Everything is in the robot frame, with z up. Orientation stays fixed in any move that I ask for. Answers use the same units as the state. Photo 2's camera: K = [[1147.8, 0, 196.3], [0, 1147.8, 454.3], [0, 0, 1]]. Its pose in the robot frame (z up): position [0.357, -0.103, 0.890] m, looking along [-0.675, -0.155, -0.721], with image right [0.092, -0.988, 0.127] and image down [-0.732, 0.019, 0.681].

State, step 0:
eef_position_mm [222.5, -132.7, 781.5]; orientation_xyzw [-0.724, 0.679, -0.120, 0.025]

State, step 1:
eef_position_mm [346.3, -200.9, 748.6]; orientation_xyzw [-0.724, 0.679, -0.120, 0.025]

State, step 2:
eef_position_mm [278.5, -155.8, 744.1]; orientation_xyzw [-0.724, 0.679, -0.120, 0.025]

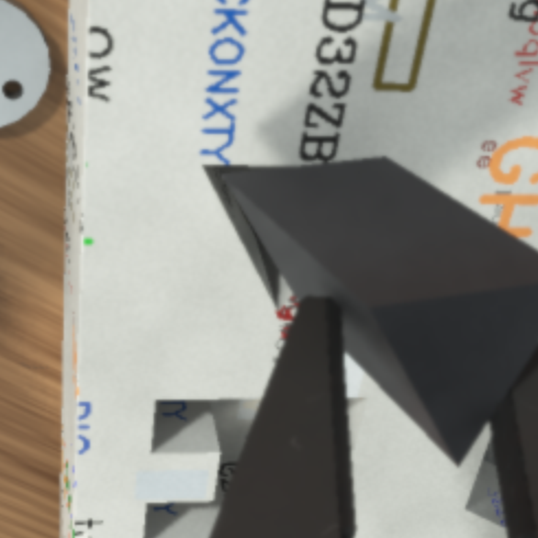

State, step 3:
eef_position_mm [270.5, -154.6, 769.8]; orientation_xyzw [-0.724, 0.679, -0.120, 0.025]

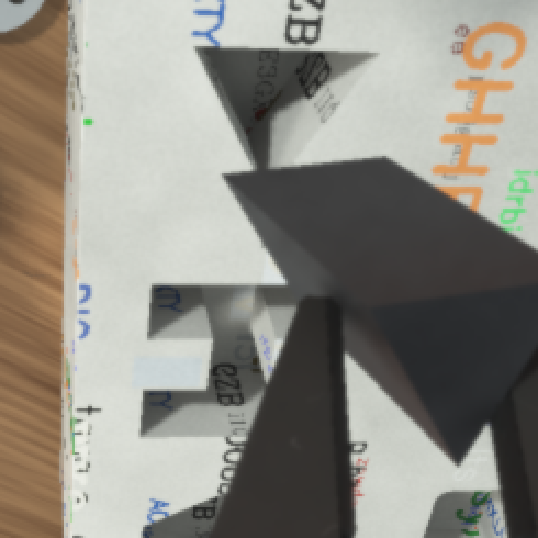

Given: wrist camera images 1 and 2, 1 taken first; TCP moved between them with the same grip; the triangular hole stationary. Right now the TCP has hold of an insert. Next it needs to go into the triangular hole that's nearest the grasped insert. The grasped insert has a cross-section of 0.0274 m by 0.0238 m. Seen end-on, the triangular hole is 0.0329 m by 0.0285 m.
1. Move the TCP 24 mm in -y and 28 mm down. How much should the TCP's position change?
[0.0, -24.0, -28.0]
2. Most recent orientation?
[-0.724, 0.679, -0.120, 0.025]
